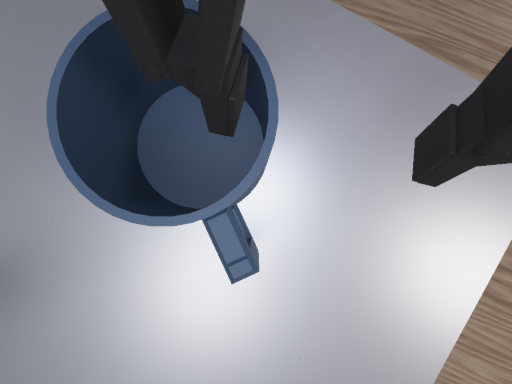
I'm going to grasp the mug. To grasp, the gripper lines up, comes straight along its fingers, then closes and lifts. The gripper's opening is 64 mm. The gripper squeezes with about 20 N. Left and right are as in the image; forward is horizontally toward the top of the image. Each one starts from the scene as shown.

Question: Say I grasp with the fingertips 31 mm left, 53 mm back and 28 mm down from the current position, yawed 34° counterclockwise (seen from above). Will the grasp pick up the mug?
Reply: Yes

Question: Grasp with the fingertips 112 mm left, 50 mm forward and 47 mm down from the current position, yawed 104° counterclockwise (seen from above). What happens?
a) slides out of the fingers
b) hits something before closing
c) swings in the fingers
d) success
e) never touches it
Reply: e

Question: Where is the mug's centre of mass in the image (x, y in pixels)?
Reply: (194, 146)

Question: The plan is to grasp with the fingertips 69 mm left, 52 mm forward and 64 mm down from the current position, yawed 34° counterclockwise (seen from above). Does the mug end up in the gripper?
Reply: No.

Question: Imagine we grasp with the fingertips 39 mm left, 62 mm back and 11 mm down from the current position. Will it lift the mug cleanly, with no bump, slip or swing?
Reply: No.

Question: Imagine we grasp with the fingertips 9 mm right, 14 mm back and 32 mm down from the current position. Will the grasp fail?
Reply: Yes

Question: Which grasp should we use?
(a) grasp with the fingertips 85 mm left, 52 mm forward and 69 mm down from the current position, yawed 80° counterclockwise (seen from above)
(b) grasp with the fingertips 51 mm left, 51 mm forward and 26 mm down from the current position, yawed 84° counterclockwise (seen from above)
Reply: (b)

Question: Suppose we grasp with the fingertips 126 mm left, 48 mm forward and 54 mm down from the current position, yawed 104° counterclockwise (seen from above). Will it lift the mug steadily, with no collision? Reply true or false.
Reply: false
